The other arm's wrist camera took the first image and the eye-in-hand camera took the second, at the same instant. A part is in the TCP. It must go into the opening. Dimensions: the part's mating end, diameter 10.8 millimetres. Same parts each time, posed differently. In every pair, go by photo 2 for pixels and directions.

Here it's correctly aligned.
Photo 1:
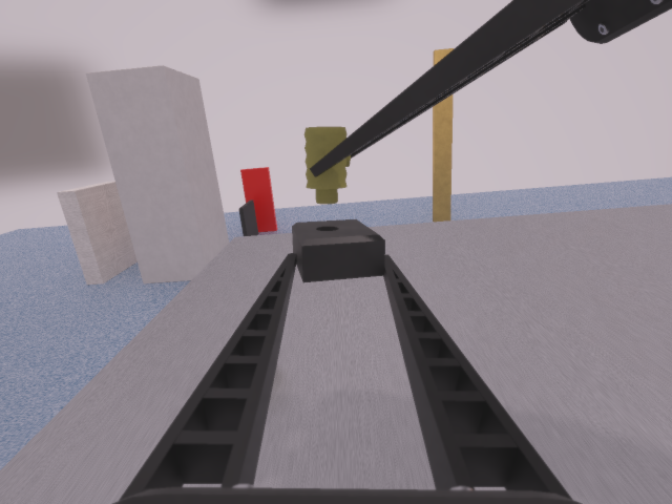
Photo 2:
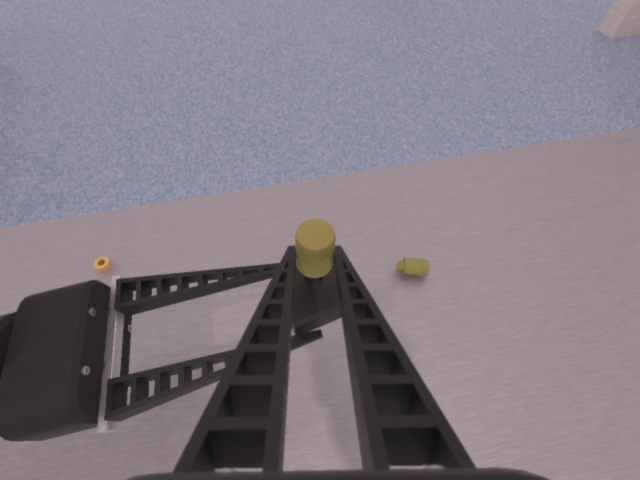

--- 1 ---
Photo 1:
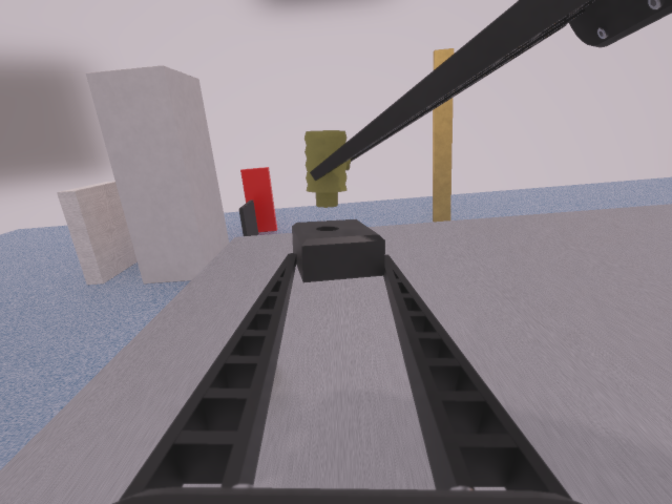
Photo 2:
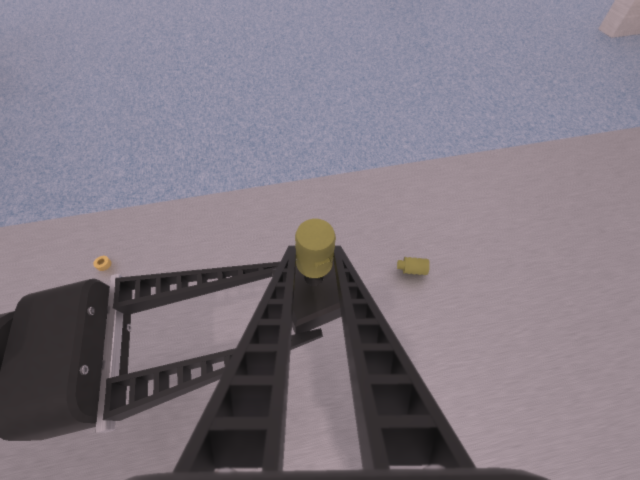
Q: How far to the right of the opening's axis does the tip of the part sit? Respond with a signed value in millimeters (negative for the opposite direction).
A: 0
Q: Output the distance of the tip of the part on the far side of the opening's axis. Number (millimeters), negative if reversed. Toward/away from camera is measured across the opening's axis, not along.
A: 0
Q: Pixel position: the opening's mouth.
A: (313, 277)

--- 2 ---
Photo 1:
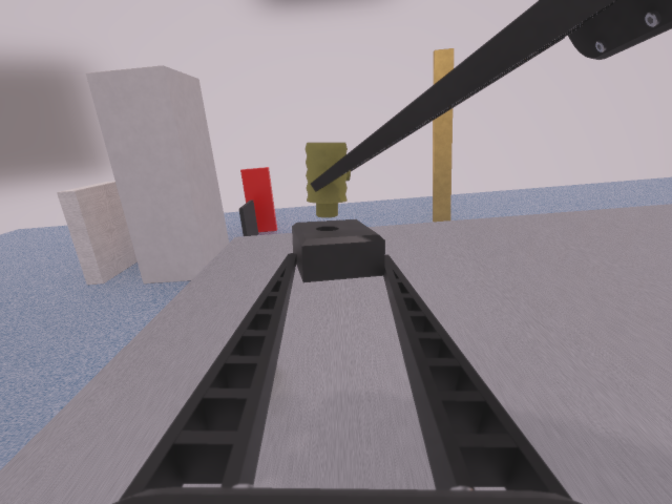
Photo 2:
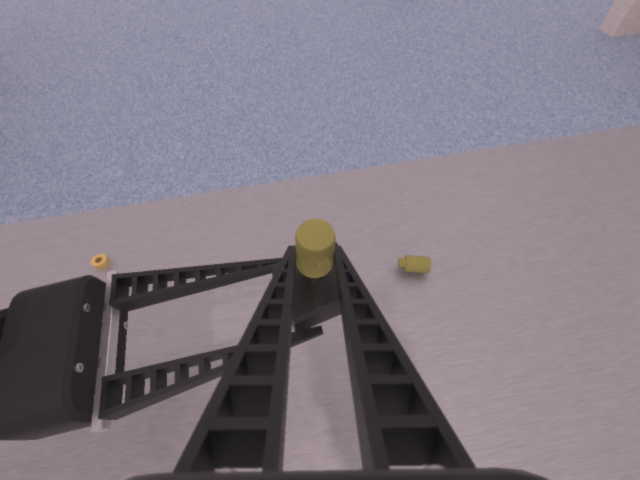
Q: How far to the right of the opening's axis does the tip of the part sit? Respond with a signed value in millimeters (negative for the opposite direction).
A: 0
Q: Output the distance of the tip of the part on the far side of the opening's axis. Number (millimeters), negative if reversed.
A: 0
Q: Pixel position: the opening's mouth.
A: (314, 273)
